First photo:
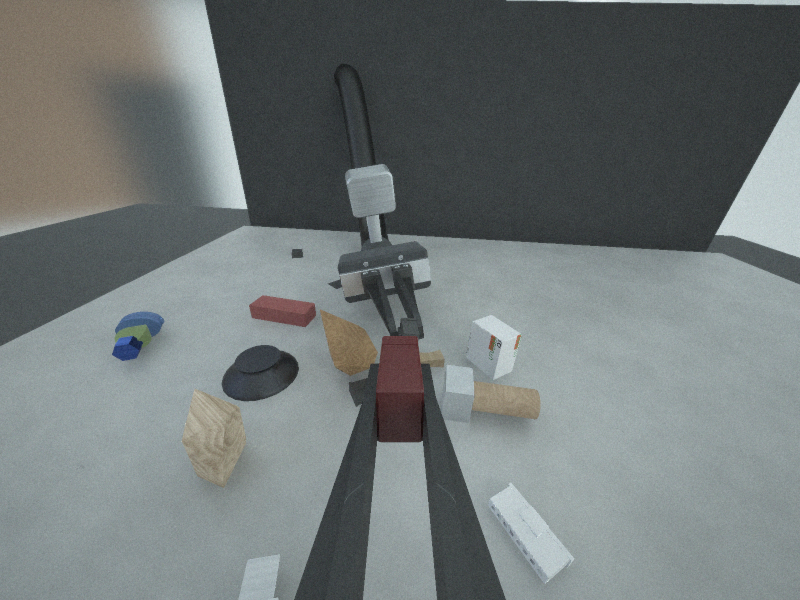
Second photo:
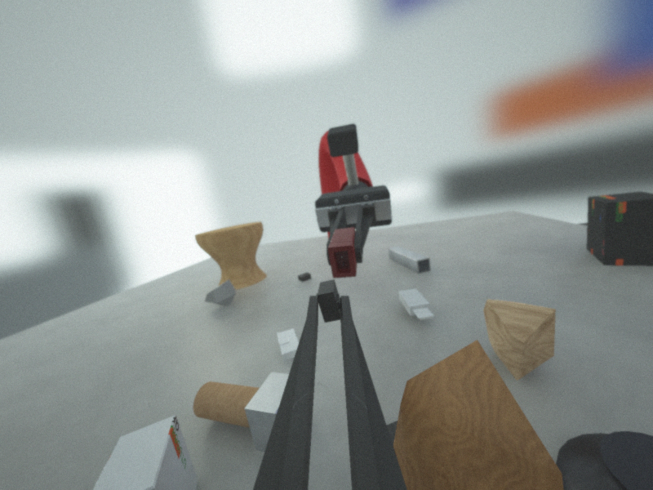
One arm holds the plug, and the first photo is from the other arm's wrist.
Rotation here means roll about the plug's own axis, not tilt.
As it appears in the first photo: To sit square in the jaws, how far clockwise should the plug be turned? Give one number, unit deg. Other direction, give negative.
-15

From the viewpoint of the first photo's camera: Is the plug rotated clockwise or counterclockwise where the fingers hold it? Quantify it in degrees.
clockwise, 15°

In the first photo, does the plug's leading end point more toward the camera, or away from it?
toward
